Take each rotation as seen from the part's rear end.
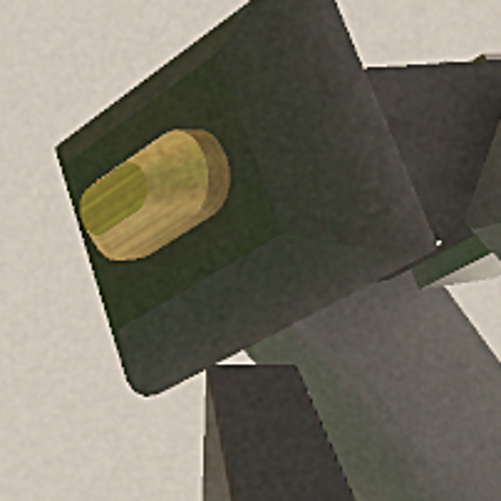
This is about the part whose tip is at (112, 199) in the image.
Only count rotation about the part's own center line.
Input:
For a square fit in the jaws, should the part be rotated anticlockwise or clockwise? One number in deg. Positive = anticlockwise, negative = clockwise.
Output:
11
